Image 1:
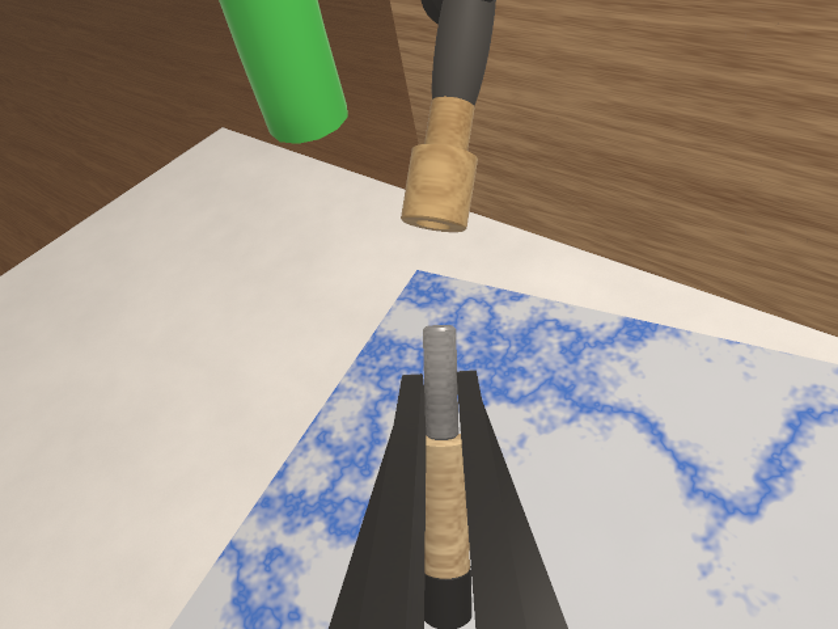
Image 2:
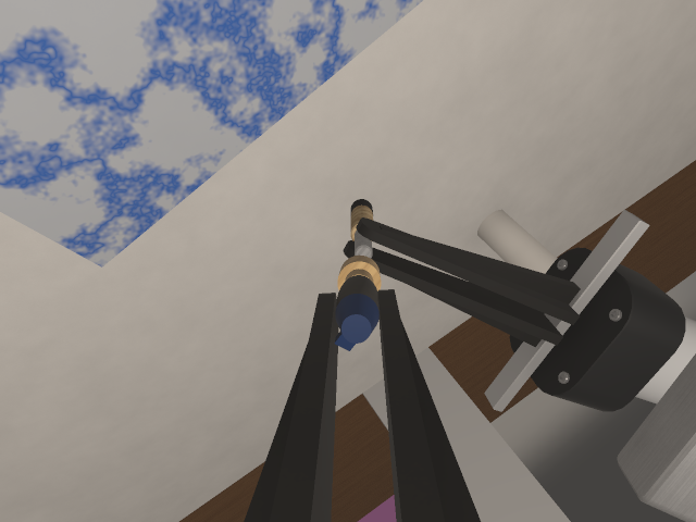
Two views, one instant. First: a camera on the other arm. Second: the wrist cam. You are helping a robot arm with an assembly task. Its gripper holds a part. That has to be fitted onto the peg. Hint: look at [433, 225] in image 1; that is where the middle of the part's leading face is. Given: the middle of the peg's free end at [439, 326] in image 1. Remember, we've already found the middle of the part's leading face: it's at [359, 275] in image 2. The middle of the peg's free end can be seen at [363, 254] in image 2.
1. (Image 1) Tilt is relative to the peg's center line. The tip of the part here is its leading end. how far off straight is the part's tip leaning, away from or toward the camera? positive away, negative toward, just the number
-6.8°
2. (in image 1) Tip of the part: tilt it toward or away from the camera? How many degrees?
Away, 6.8°
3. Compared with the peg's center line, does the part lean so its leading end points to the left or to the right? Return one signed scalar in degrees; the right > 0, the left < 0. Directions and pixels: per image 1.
-10.7
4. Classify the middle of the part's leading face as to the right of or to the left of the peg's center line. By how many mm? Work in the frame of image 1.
0.6 mm left
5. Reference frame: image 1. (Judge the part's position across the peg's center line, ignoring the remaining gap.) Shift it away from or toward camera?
Toward
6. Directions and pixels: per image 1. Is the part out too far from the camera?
Yes
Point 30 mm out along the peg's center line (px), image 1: [434, 163]
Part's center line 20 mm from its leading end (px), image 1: [450, 121]
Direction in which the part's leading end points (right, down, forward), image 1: [-0.16, 0.99, -0.04]
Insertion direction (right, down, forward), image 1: [0.03, 1.00, 0.07]
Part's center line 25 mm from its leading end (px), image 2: [358, 291]
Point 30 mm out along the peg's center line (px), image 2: [365, 289]
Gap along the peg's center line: 18.9 mm
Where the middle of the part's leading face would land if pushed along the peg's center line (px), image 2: [359, 253]
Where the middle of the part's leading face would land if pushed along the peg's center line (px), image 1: [436, 325]
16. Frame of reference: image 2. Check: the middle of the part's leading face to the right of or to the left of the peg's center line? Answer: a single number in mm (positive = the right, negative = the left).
-1.5
